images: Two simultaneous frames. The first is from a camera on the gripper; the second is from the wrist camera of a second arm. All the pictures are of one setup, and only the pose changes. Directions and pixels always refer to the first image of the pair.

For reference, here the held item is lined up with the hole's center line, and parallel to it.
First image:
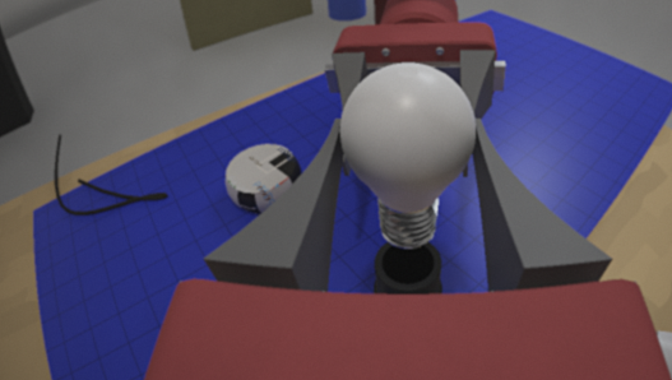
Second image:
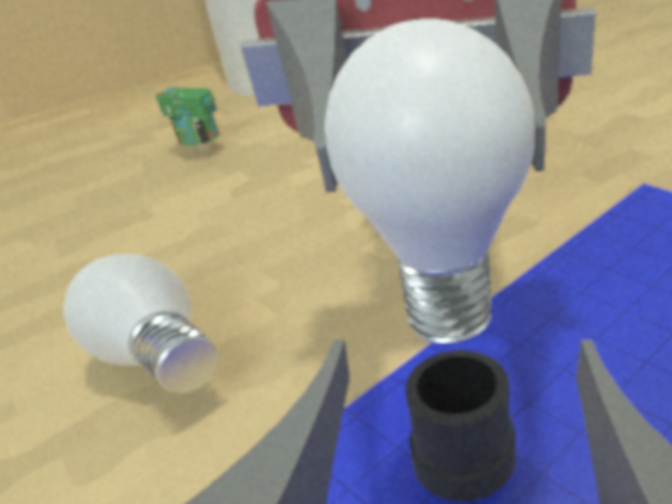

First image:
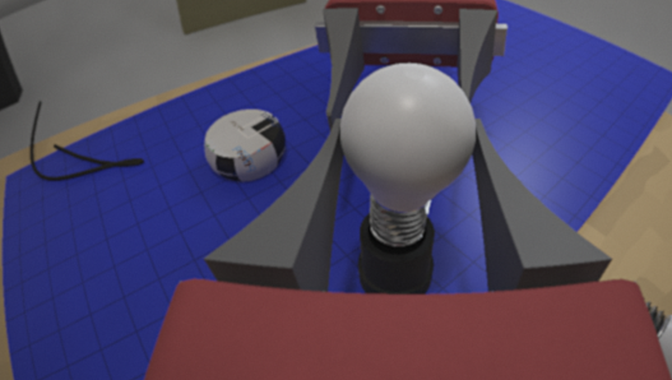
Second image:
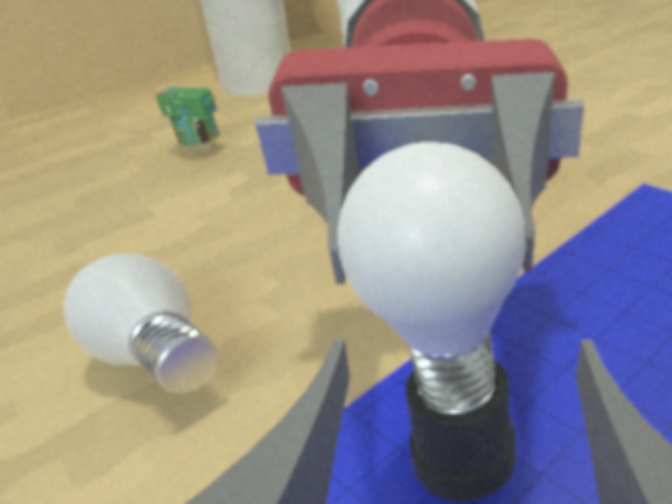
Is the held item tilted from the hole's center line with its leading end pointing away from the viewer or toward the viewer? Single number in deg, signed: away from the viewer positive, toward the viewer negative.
1
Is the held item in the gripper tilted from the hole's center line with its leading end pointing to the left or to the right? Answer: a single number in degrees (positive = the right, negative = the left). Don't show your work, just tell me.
-3
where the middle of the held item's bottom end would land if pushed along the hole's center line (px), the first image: [397, 226]
